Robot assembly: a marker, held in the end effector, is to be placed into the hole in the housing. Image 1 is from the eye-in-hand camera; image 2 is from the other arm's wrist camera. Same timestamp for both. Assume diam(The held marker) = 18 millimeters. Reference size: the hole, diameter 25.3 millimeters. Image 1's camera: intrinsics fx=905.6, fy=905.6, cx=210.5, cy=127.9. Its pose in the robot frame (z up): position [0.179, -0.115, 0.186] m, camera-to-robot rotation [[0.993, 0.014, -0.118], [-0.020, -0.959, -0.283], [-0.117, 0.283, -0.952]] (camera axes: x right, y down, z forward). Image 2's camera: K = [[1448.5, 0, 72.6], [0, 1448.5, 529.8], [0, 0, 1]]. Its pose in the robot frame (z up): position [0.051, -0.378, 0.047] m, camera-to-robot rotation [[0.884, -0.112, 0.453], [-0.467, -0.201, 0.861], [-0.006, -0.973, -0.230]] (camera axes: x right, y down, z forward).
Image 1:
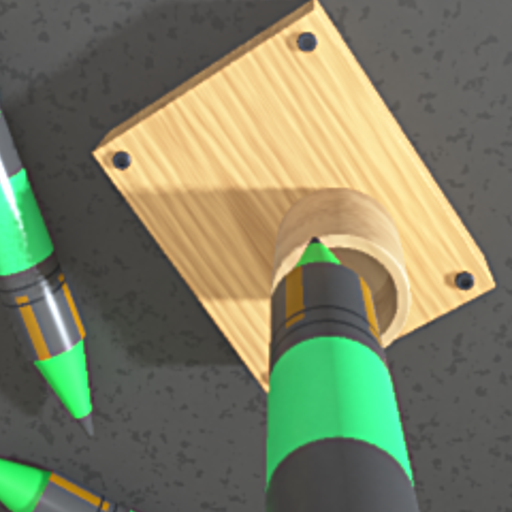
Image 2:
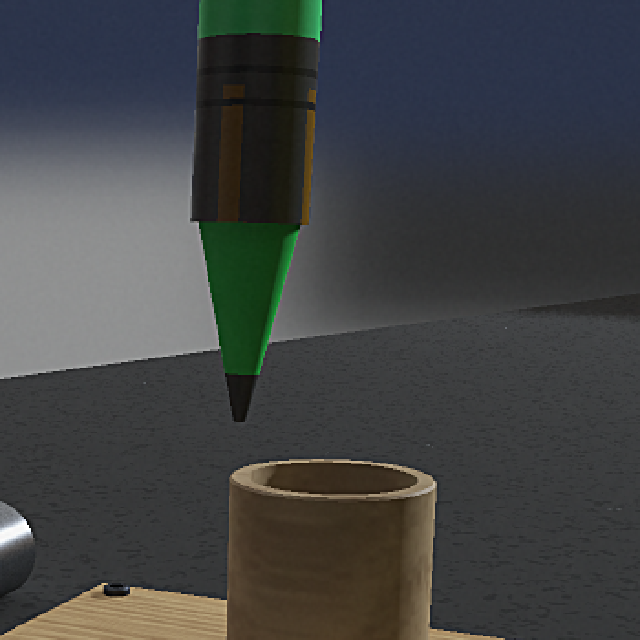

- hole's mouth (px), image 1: (339, 299)
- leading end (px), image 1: (315, 240)
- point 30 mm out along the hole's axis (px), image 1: (342, 374)
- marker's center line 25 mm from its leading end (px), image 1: (320, 294)
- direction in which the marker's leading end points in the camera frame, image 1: [0.07, -0.27, 0.96]
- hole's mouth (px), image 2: (331, 477)
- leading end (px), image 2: (239, 421)
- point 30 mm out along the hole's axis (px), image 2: (339, 274)
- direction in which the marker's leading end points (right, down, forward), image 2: [-0.03, 0.98, 0.20]
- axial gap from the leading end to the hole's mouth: 7 mm
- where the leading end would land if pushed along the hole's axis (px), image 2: (238, 462)
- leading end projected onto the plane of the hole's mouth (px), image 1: (315, 228)
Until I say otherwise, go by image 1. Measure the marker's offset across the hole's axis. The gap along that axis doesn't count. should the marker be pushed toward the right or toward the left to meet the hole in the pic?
toward the right
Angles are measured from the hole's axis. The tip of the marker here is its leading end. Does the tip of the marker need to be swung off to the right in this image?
Yes.
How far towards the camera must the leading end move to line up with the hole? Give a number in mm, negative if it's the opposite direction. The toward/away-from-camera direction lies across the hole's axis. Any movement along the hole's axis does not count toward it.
-17
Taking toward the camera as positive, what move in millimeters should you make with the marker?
-17 mm
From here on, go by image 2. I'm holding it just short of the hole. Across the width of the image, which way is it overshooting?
To the left.
